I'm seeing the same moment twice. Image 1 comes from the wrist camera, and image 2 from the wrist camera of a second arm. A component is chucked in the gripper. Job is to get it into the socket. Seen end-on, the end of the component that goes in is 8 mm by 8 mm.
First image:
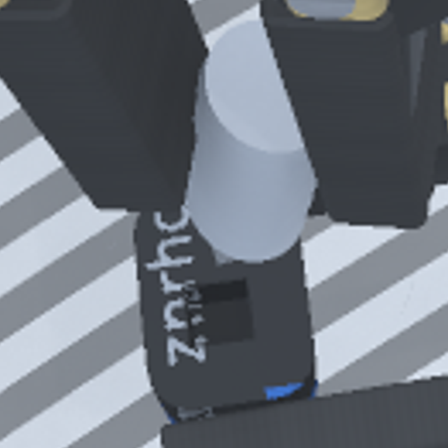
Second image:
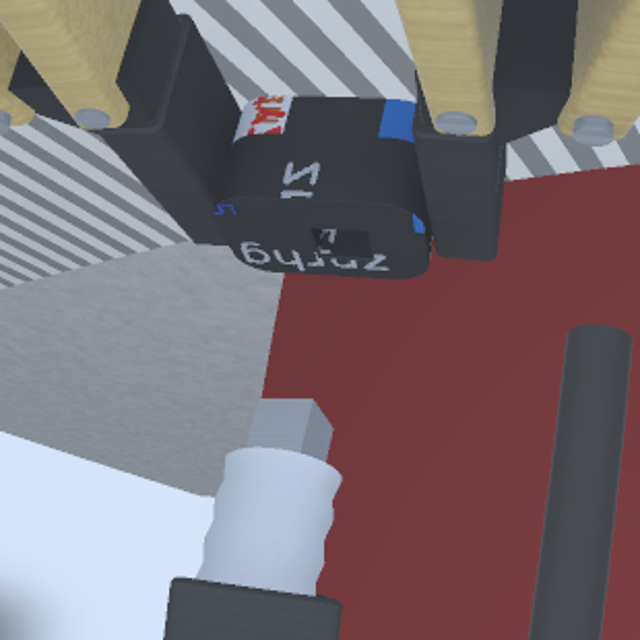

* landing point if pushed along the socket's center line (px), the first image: (254, 301)

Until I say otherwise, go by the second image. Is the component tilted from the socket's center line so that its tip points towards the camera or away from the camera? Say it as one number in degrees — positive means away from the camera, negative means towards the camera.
+8

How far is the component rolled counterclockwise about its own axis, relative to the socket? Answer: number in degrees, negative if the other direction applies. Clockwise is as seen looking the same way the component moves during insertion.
+12

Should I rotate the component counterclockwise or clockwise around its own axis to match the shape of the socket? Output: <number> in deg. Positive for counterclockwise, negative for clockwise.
-12
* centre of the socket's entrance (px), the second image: (342, 245)
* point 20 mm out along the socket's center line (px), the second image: (319, 366)
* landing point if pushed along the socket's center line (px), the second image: (331, 227)
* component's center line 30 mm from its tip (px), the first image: (265, 105)
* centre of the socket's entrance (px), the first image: (218, 312)
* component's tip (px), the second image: (297, 412)

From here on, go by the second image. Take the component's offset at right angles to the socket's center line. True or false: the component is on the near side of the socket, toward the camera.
True

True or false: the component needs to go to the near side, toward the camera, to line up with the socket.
False
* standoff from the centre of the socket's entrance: 29 mm
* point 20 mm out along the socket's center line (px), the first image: (204, 263)

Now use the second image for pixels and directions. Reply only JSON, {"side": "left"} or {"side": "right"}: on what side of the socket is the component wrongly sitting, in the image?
{"side": "left"}

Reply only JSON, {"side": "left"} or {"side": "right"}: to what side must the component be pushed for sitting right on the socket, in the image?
{"side": "right"}

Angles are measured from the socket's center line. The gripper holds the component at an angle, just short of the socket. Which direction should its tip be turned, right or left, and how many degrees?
Left, 4 degrees

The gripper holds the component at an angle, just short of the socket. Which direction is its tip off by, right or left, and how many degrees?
Right, 4 degrees

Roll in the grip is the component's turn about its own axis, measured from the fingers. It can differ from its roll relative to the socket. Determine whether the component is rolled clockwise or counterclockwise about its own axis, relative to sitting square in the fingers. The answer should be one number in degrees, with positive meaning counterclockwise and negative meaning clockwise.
+27
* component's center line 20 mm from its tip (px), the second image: (263, 551)
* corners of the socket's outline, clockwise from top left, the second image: (310, 229), (366, 232), (372, 260), (319, 257)
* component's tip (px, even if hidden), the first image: (239, 226)

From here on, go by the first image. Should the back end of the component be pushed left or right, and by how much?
Left, 9°
